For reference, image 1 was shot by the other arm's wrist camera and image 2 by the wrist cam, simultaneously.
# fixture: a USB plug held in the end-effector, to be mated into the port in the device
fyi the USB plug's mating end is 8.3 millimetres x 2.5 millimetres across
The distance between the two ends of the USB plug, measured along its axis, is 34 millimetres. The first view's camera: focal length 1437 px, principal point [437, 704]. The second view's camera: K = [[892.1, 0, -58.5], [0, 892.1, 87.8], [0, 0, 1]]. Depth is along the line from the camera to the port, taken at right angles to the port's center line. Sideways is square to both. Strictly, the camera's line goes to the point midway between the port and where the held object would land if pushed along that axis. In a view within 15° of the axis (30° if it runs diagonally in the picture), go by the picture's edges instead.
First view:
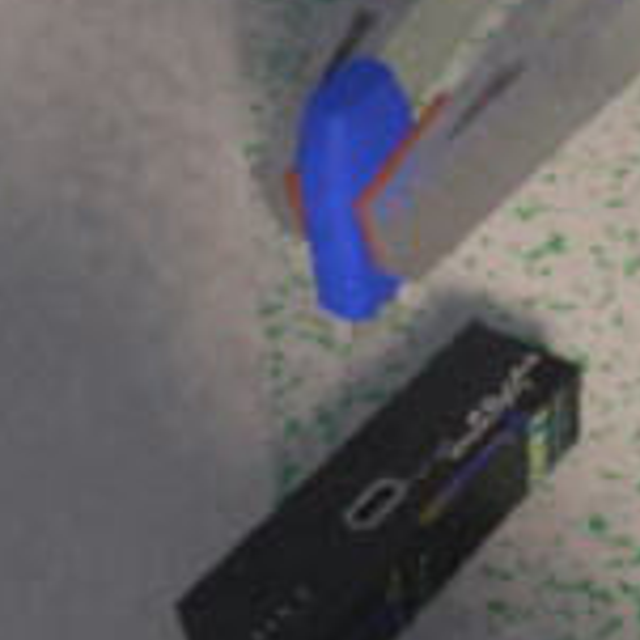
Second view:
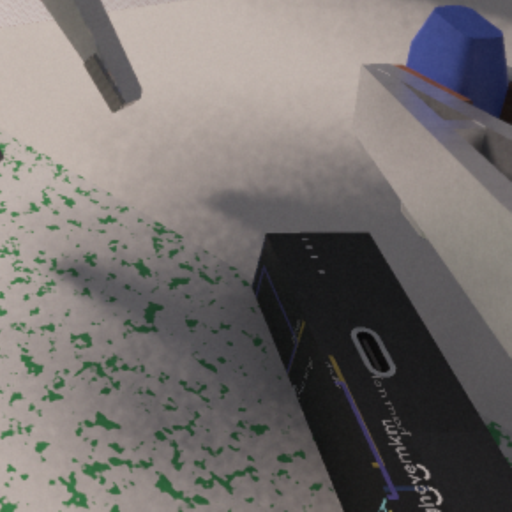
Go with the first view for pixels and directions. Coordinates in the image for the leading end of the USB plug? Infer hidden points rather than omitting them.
[376, 324]
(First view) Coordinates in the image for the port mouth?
[375, 504]
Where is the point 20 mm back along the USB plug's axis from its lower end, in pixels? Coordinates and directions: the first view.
[361, 193]
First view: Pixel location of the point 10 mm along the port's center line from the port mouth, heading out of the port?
[368, 451]
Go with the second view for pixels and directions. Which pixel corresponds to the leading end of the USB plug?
[417, 223]
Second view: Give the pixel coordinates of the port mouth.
[372, 351]
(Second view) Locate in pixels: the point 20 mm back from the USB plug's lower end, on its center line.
[445, 109]
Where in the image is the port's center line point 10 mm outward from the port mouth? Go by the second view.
[388, 311]
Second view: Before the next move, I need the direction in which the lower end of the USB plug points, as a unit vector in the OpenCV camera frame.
[0.06, 0.88, 0.48]
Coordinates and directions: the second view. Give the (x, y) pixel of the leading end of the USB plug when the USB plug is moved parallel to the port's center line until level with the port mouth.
[364, 360]
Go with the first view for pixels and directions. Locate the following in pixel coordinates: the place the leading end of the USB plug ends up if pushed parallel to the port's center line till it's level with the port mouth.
[395, 501]
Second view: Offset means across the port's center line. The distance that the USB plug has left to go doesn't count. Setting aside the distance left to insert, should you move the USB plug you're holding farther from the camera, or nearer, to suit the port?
Farther
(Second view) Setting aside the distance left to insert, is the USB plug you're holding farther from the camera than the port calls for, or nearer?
Nearer
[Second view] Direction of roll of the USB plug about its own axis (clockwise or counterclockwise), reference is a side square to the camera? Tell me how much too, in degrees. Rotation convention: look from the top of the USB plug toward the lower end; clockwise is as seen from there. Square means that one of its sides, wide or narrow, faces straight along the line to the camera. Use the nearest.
32° counterclockwise
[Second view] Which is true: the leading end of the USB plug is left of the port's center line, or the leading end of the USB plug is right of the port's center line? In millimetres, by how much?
0.7 mm left
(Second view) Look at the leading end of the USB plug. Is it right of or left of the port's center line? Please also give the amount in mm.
0.7 mm left
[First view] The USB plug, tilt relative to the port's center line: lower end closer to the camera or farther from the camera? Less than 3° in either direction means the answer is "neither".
farther
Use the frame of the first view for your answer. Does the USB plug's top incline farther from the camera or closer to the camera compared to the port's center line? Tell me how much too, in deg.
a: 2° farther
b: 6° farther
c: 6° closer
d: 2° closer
c
